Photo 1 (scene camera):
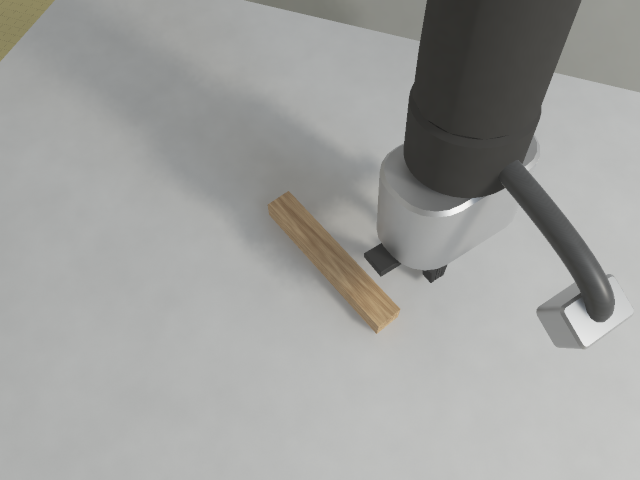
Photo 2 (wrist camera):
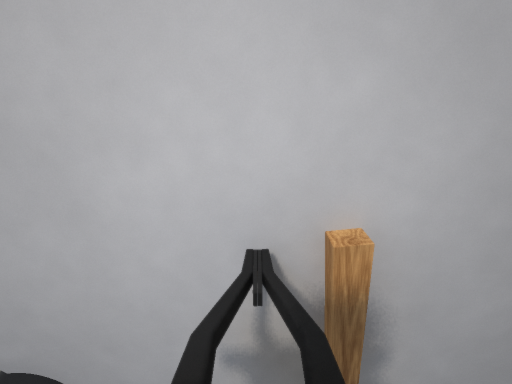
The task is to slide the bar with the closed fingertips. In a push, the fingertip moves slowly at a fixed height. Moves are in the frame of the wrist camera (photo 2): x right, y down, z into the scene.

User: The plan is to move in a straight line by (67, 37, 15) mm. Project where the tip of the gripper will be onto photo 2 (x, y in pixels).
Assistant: (355, 302)

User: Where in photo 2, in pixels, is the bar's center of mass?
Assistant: (343, 318)

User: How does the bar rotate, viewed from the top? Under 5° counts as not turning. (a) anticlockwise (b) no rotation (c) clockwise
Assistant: c

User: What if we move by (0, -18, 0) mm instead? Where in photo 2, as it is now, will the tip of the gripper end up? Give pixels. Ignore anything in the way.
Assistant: (257, 226)
